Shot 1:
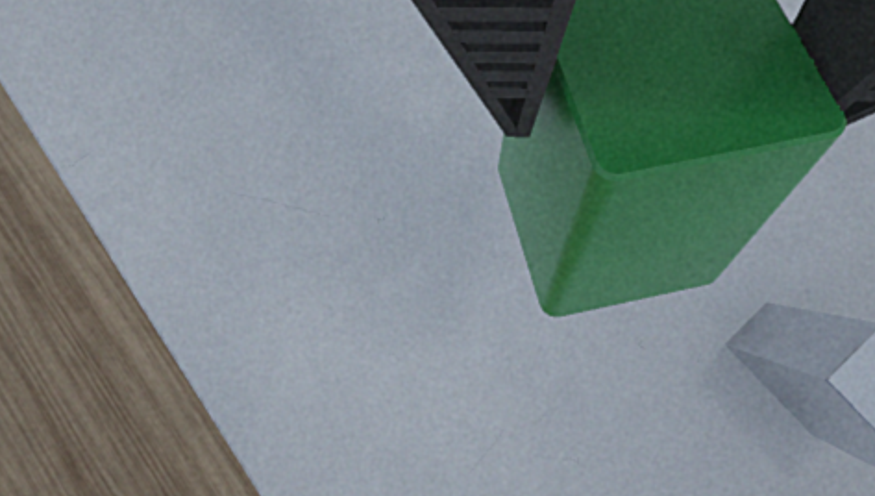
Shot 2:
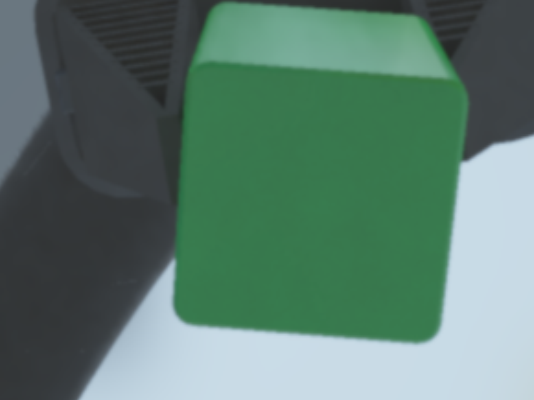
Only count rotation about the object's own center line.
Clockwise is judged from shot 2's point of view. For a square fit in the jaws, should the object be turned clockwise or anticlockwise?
Anticlockwise
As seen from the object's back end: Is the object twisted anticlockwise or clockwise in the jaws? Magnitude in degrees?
Anticlockwise, 13.1°
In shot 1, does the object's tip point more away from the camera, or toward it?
Away
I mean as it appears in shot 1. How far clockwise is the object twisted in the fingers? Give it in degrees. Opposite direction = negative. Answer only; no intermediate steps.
-13.1
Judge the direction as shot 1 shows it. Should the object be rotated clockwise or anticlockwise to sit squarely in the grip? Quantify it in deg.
Clockwise, 13.1°
